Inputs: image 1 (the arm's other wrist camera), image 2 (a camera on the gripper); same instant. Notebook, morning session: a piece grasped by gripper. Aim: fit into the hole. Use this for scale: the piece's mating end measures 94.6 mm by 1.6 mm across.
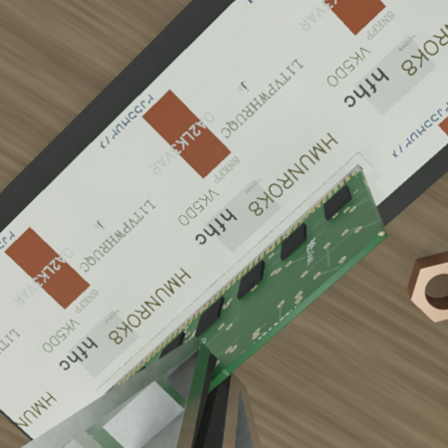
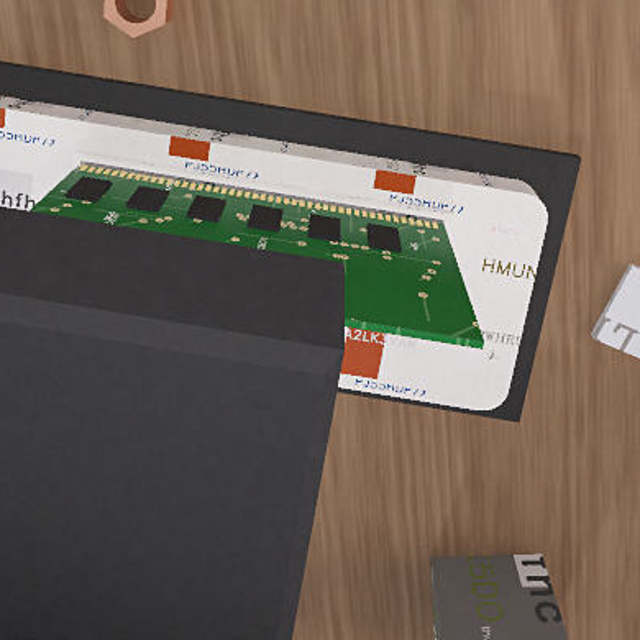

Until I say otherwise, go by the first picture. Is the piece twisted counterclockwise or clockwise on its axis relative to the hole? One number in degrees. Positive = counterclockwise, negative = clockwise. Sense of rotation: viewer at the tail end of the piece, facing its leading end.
0.0
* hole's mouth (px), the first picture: (229, 285)
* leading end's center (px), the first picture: (228, 287)
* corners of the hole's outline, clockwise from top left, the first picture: (109, 388), (352, 169), (357, 174), (114, 393)
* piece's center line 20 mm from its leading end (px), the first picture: (219, 320)
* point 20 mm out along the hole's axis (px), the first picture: (220, 317)
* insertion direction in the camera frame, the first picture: [0.04, -0.19, 0.98]
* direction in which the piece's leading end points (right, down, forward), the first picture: [0.03, -0.19, 0.98]
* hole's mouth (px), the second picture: (261, 193)
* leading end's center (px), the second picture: (260, 196)
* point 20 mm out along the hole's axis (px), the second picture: (252, 226)
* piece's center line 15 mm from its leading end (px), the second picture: (253, 220)
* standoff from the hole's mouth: 1.7 mm
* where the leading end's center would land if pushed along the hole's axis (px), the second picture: (261, 194)
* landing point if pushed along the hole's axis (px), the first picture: (229, 285)
